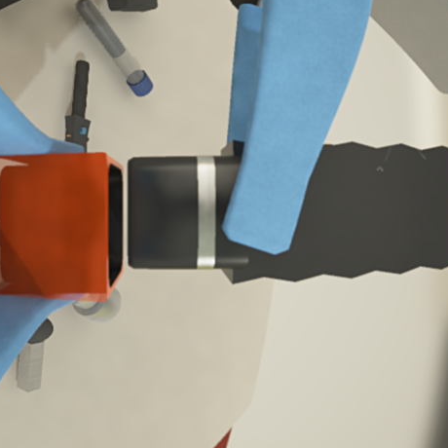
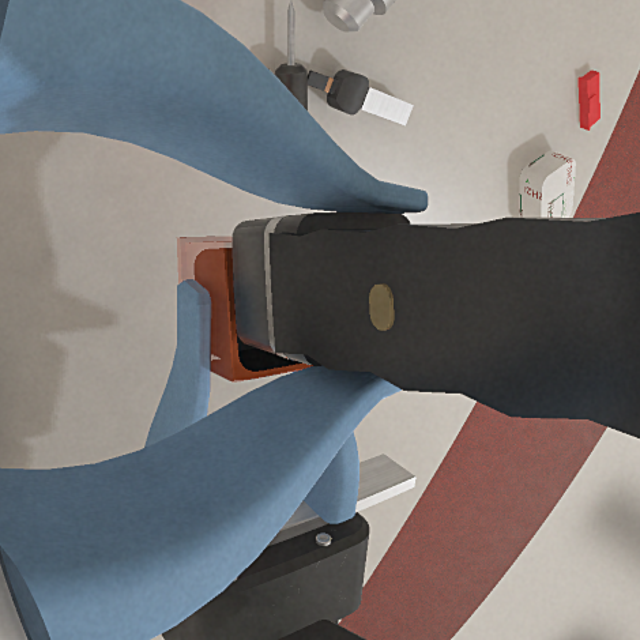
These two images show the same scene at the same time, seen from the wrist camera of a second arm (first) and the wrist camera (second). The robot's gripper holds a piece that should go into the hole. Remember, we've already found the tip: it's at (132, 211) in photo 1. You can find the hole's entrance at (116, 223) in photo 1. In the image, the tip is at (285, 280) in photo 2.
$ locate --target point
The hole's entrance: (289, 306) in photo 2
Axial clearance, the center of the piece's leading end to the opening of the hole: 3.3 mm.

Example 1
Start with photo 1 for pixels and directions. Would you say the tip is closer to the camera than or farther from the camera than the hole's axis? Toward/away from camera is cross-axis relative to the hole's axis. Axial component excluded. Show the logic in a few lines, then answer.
Photo 1: tip at (132, 211), hole at (116, 223)
Photo 2: tip at (285, 280), hole at (289, 306)
Let g be the gap along the axis, d the offset away from photo 1's camera, and s the offset downward in photo 1
s ≈ -2.9 mm
In photo 1 it looks 4.0 mm out along the axis: 0.99 g + 0.13 d = 4.0
In photo 2 it looks -5.7 mm across the axis (down is positive): -0.98 d - 0.18 s = -5.7
Solving: g = 3.2 mm, d = 6.3 mm
Answer: Farther

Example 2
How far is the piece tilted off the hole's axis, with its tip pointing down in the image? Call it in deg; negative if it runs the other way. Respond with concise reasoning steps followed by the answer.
Tip at (132, 211)
50 mm back along its center line: (314, 209)
If it were straight, that would be at (314, 210)
The difference has a component of 0.6 px up in the image
At about 3.73 px/mm, that's 0.6 / 3.73 = 0.2 mm
Its rear end leans asin(0.2 / 50) = 0° that way
Answer: 0

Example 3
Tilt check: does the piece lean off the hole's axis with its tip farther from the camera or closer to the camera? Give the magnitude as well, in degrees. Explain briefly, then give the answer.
If it were straight, the piece would be seen about 85° from end-on
It's seen about 85° from end-on
Its rear end leans 85 - 85 = 0°
Answer: 0 degrees

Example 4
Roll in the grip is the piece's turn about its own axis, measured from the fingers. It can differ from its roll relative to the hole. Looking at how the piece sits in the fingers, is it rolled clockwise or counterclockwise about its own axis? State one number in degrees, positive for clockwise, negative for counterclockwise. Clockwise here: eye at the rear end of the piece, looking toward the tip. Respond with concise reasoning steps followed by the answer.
Across its tip, its midline runs from (131, 163) to (132, 259)
Square in the fingers, that would run from (131, 163) to (132, 260)
So it's rolled about 2° counterclockwise
Answer: -2
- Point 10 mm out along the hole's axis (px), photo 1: (157, 223)
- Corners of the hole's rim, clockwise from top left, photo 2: (231, 248), (335, 244), (340, 355), (240, 374)
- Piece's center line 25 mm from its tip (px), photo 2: (351, 285)
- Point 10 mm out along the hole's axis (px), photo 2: (312, 310)
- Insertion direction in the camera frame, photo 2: [-0.71, 0.03, 0.71]
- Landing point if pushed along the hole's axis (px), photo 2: (278, 279)
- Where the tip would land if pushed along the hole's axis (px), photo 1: (119, 211)

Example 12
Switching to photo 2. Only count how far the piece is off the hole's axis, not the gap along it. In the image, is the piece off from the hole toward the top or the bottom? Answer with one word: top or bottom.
top
